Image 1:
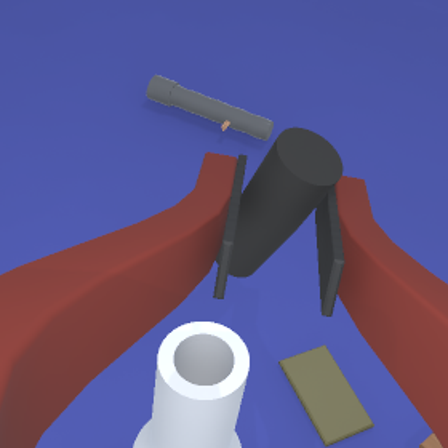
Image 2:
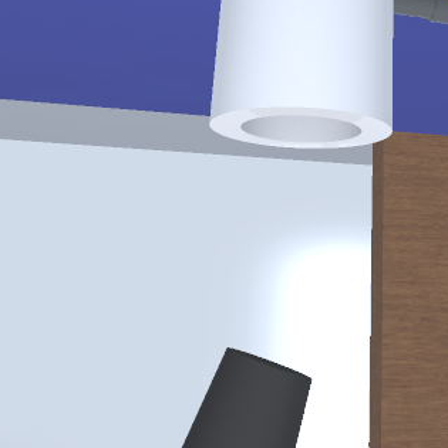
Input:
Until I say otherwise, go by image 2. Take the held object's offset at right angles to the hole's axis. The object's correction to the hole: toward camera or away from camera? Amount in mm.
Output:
Toward camera, 8.7 mm.
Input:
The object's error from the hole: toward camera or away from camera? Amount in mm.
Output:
Away from camera, 8.7 mm.
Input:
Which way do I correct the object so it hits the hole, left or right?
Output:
right
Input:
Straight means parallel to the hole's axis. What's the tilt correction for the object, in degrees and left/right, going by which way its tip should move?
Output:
17° left
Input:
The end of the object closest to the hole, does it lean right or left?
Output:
It leans right.
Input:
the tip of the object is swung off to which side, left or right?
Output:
right
